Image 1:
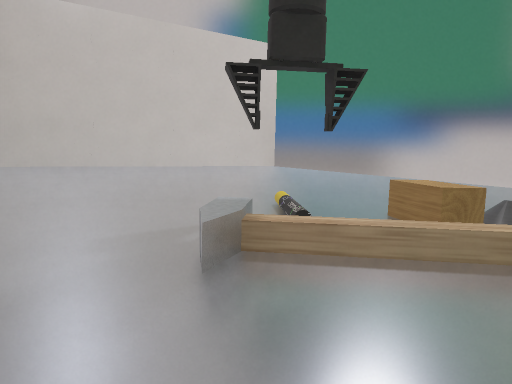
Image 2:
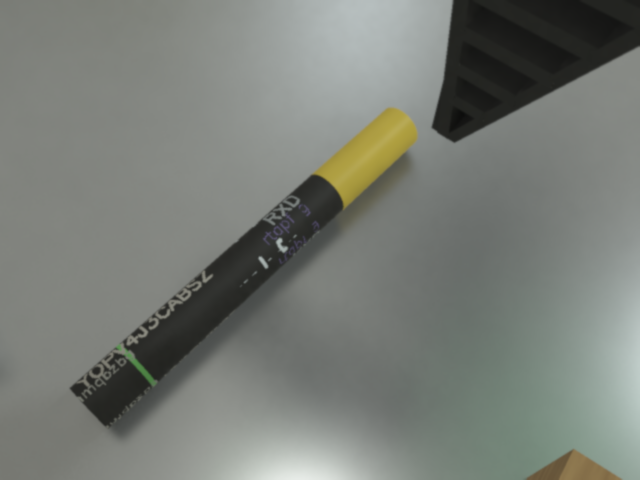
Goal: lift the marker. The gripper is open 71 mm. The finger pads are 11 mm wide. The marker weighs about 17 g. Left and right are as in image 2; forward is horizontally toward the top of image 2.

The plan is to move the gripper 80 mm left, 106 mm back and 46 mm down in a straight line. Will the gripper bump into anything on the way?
No.
